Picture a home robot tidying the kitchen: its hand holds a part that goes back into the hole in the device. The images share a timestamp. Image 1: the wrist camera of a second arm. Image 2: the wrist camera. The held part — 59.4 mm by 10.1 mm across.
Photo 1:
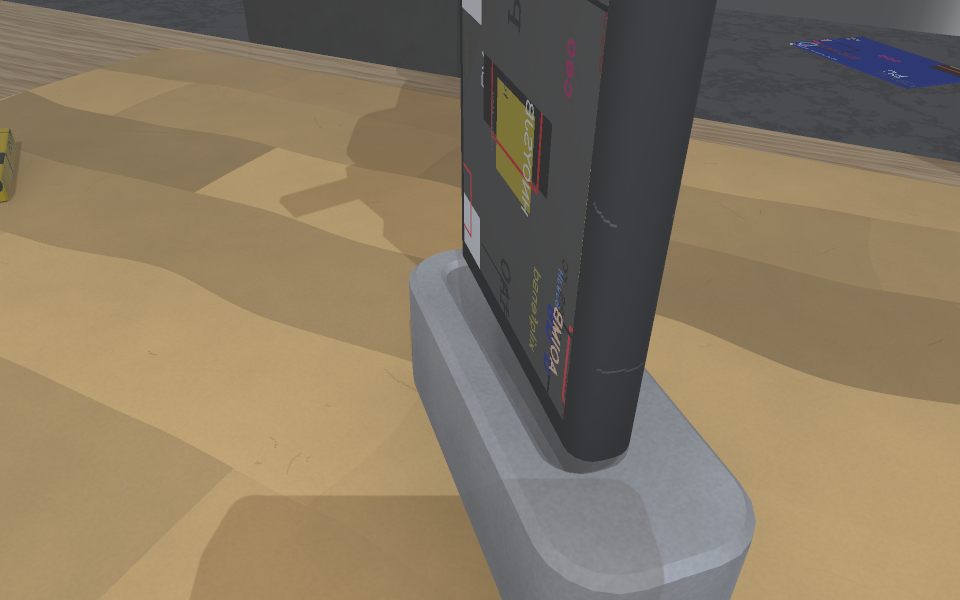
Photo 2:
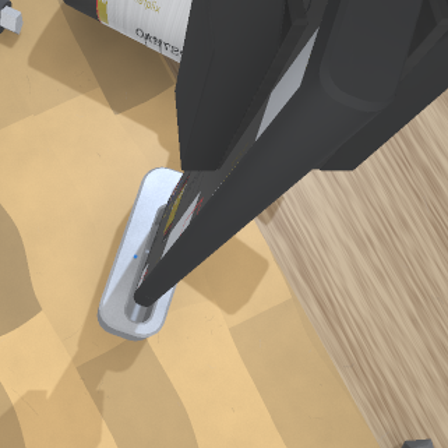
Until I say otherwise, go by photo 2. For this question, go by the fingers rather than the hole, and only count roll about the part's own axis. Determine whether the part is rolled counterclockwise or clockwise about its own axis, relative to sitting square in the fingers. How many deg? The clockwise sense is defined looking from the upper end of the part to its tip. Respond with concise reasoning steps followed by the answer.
Across its tip, its midline runs from [152, 246] to [169, 253]
Square in the fingers, that would run from [152, 249] to [169, 250]
So it's rolled about 21° clockwise
Final answer: Clockwise, 21°
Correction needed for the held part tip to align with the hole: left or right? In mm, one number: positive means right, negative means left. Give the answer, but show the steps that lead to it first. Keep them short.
Tip at [160, 249], hole at [154, 263]
Gap along the axis ≈ 6.2 mm
Pushed straight in, it lands at [158, 253]
Its miss has a component of 3.6 px right
Scale that way ≈ 1.99 px/mm
Offset = 3.6 / 1.99 = 1.8 mm
Final answer: -1.8
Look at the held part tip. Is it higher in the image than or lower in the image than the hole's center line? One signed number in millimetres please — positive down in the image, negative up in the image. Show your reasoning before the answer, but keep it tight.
Tip at [160, 249], hole at [154, 263]
Gap along the axis ≈ 6.2 mm
Pushed straight in, it lands at [158, 253]
Its miss has a component of 9.4 px up in the image
Scale that way ≈ 1.95 px/mm
Offset = 9.4 / 1.95 = 4.8 mm
Final answer: -4.8
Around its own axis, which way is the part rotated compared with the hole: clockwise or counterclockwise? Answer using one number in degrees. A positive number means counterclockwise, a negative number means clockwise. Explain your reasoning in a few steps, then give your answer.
Across its tip, its midline runs from [152, 246] to [169, 253]
Matched to the hole, that would run from [152, 246] to [169, 252]
So it's rolled about 2° clockwise
Final answer: -2
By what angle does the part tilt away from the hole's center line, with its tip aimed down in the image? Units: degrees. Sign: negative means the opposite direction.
2
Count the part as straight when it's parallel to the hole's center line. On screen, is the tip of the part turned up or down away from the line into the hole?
down
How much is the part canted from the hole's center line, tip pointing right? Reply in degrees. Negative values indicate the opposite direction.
-2
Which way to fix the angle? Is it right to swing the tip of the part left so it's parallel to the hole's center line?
No
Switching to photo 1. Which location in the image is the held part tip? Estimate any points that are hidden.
[532, 333]
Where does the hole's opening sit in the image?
[520, 344]
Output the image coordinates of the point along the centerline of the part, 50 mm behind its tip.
[551, 41]
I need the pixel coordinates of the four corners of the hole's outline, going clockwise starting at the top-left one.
[440, 265], [495, 256], [633, 454], [558, 474]
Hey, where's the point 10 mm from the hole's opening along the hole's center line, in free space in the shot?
[523, 299]
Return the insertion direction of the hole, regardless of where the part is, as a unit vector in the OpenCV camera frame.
[-0.02, 0.83, 0.56]
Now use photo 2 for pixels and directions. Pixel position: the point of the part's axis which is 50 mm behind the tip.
[198, 198]
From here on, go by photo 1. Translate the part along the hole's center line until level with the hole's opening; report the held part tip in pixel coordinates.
[530, 361]
